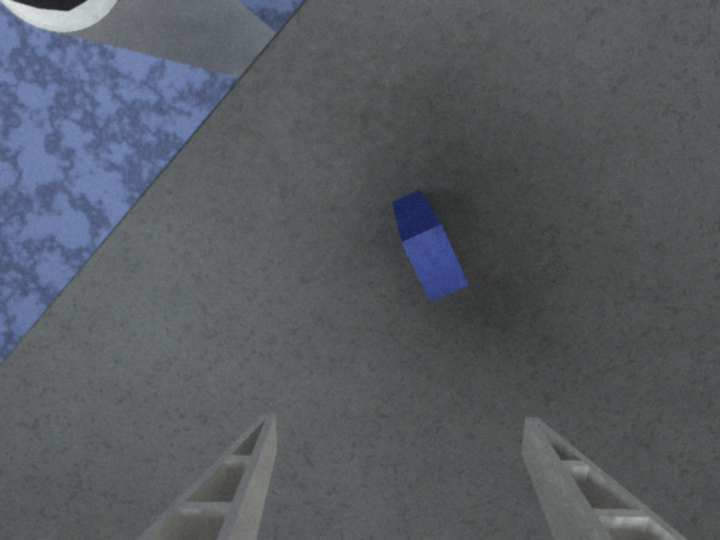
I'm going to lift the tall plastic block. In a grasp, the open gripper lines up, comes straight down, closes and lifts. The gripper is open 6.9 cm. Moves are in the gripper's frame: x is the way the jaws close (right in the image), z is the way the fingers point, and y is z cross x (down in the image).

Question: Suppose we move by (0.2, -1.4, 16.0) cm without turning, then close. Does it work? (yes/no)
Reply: no

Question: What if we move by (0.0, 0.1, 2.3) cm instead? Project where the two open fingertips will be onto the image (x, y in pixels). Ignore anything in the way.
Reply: (288, 391) and (502, 394)

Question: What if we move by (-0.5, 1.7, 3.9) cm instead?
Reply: (282, 407) and (473, 410)
